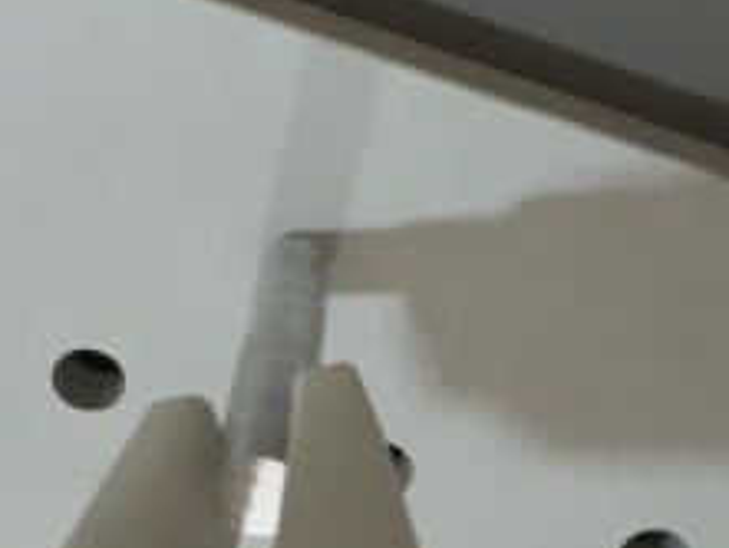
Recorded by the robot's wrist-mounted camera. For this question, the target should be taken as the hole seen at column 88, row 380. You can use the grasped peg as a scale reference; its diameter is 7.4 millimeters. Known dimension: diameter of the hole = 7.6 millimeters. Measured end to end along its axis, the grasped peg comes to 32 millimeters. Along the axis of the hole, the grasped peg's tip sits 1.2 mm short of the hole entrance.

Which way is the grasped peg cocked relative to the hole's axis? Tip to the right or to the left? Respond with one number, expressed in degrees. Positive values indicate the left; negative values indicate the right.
1
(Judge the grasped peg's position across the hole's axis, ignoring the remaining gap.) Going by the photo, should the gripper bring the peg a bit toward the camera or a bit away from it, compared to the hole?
A bit away from the camera, 19.9 mm.
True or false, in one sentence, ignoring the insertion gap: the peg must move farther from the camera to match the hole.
True, it must move farther from the camera.
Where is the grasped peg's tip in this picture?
(293, 270)
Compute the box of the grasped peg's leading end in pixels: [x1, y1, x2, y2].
[255, 237, 331, 302]
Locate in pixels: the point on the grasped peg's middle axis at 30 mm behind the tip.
(260, 477)
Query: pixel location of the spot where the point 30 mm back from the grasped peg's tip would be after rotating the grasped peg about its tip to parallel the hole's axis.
(251, 475)
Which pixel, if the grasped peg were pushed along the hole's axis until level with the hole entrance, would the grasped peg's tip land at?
(294, 264)
